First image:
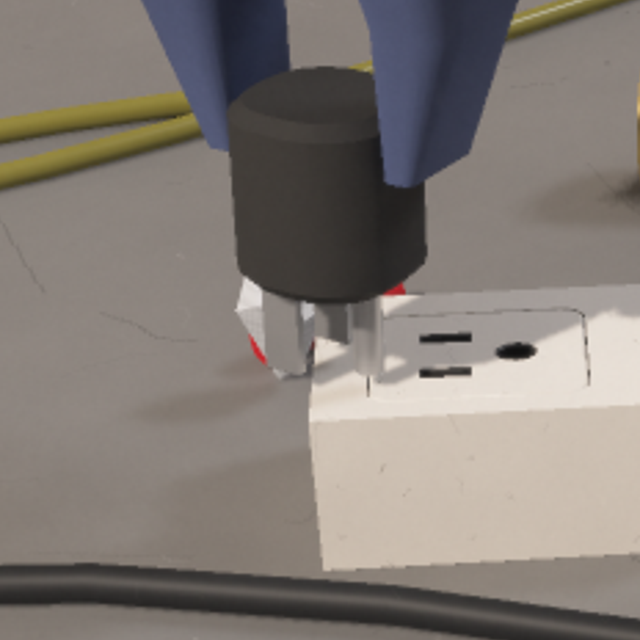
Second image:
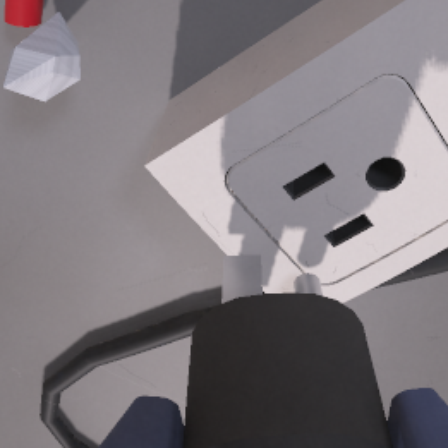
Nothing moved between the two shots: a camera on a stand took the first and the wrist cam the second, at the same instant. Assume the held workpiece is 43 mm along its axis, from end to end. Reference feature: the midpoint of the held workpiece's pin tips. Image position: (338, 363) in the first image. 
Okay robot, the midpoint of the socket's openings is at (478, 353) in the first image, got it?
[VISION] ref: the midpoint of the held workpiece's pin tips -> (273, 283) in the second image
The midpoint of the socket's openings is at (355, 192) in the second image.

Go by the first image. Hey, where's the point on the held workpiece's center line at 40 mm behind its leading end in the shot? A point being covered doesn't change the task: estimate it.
(325, 116)
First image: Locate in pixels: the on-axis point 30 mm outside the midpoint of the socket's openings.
(465, 173)
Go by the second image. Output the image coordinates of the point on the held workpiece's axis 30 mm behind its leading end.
(284, 420)
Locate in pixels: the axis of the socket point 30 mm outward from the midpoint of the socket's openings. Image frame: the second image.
(386, 323)
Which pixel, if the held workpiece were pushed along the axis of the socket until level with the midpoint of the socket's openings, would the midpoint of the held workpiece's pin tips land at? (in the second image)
(273, 273)
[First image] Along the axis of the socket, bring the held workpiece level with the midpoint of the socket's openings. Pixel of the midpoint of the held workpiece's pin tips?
(339, 379)
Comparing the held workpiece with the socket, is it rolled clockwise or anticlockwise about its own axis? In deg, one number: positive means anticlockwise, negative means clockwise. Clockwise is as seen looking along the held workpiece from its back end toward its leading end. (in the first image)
-33
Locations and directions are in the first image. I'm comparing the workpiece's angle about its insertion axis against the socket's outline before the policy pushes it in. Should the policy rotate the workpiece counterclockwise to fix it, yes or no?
Yes.
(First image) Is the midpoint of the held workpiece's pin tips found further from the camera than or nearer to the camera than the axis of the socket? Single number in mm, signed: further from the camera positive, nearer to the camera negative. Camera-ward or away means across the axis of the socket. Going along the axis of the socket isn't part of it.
-5.8
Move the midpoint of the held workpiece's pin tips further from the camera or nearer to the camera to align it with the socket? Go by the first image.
further
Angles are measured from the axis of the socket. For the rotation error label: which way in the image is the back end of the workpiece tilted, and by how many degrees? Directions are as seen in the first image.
Right, 2°
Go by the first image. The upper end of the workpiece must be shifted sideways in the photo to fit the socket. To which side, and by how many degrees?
Left, 2°
